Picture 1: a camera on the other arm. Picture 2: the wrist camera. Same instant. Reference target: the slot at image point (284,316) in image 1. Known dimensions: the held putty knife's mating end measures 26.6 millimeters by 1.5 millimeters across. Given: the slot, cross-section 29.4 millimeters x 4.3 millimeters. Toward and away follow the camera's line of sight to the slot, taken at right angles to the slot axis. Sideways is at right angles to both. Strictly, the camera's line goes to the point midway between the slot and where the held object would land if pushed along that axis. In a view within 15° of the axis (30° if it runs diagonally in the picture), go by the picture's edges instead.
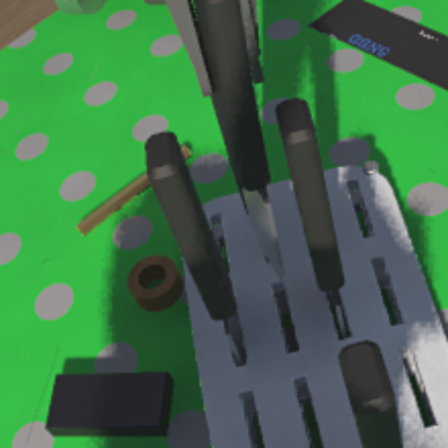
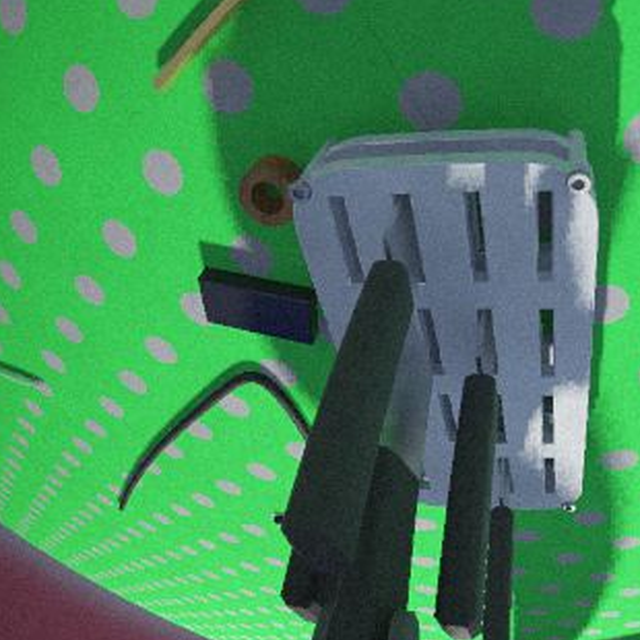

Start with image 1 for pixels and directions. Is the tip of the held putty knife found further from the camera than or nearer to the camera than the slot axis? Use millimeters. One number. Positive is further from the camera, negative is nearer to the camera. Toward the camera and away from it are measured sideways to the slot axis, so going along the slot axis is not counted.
+17
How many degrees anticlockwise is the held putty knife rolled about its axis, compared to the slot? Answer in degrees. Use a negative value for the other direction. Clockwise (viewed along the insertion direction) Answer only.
+14
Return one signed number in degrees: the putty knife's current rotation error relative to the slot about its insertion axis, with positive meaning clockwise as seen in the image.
-14
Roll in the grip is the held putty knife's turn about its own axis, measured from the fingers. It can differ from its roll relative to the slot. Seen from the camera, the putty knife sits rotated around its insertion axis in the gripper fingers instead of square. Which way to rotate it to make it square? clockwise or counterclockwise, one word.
clockwise
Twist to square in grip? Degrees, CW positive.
+14°
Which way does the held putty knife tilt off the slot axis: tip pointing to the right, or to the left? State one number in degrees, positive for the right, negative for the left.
-3
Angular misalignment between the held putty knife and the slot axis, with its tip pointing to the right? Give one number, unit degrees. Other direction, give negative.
-3
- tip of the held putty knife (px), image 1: [270, 261]
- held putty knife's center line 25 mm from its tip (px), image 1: [259, 215]
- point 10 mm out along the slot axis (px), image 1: [279, 300]
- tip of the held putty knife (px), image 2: [415, 329]
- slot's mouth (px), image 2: [430, 344]
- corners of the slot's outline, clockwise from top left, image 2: [416, 310], [430, 310], [444, 375], [431, 375]
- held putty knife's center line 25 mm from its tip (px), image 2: [402, 398]
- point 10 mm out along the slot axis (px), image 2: [425, 368]
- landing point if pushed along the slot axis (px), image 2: [422, 305]
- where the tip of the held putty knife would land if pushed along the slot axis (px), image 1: [276, 279]
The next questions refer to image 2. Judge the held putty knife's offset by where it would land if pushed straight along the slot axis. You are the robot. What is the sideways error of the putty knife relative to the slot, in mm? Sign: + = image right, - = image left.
-6 mm
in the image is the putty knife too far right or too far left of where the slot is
too far left
